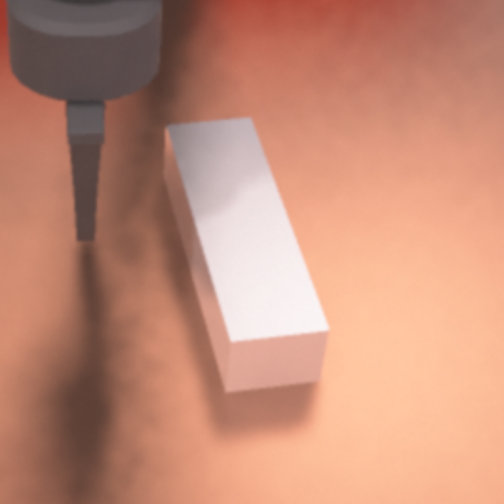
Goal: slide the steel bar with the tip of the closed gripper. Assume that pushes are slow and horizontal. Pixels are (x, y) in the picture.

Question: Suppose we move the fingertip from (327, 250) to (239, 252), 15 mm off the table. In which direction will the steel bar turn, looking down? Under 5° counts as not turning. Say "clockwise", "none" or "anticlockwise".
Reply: clockwise
